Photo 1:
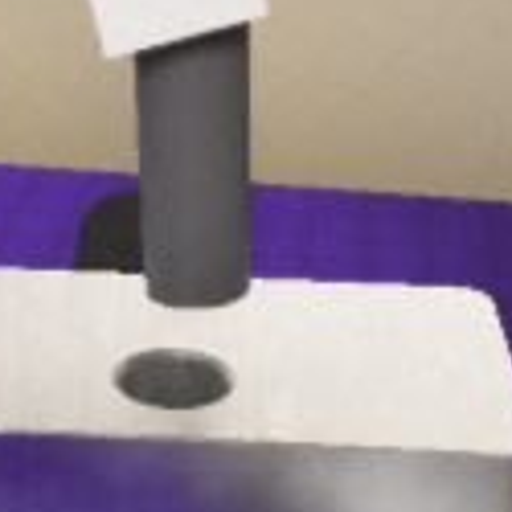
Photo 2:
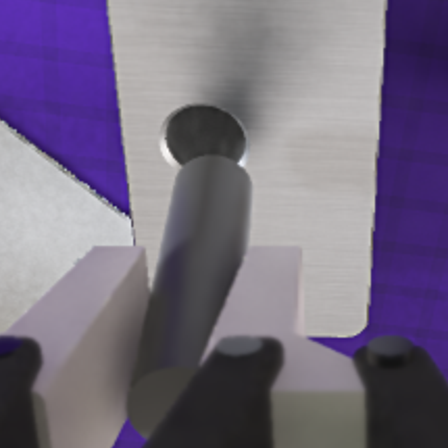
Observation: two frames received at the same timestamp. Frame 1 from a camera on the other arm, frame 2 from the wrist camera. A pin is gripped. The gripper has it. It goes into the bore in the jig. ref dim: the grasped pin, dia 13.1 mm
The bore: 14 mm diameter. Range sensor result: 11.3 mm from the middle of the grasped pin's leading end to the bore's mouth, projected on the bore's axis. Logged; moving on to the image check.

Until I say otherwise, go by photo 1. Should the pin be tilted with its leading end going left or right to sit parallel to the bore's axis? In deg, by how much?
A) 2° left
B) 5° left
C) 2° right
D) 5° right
B

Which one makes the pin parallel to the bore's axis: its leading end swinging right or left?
Left

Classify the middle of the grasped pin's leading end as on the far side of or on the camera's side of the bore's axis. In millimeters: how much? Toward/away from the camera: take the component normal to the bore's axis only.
2.8 mm to the far side

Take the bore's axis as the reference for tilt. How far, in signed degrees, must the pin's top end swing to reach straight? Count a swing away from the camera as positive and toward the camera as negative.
-3°
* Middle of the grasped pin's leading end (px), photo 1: (197, 288)
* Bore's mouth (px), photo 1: (174, 377)
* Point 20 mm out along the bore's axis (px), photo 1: (181, 232)
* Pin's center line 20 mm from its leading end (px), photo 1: (193, 130)
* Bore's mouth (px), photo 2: (204, 143)
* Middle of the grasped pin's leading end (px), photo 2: (213, 190)
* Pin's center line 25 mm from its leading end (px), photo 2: (201, 272)
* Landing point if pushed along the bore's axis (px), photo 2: (221, 155)
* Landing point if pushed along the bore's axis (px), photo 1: (193, 367)
